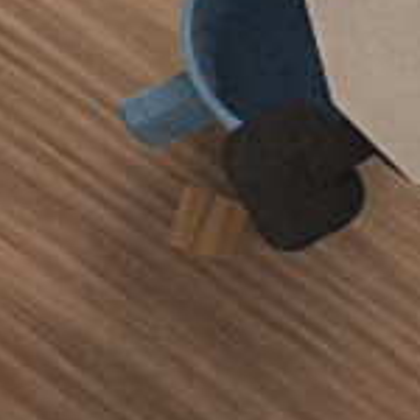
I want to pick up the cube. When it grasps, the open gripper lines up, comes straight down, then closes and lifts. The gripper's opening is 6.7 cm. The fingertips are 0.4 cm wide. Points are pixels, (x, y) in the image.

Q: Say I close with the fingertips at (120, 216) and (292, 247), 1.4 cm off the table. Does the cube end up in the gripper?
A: Yes
